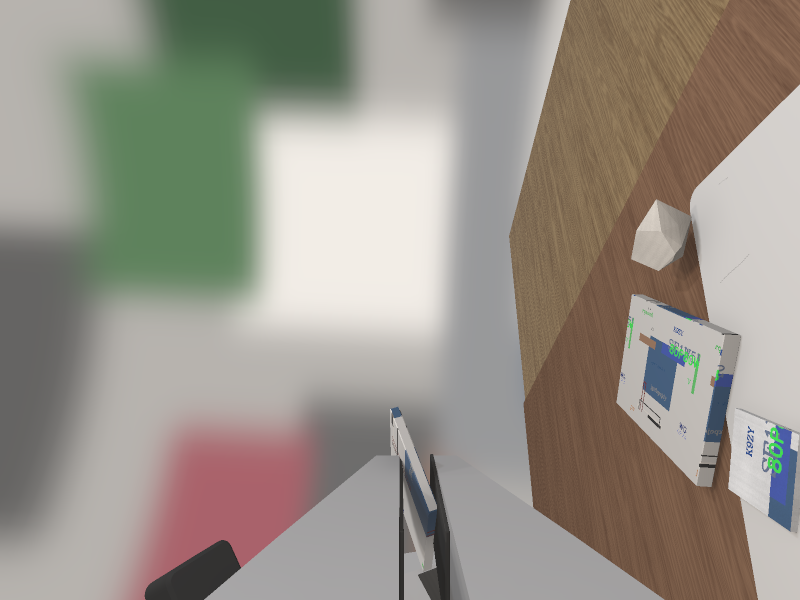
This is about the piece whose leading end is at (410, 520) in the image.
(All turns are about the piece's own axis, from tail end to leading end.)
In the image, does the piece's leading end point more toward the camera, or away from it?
Away

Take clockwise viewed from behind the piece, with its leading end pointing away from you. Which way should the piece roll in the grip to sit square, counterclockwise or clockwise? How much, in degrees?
Clockwise, 18 degrees

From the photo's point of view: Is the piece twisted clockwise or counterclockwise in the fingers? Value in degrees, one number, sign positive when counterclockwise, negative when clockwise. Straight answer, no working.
18

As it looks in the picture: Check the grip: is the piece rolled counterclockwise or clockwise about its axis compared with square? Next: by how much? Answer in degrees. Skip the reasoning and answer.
Counterclockwise, 18 degrees

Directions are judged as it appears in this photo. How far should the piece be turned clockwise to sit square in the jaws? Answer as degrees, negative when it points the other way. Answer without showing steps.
18
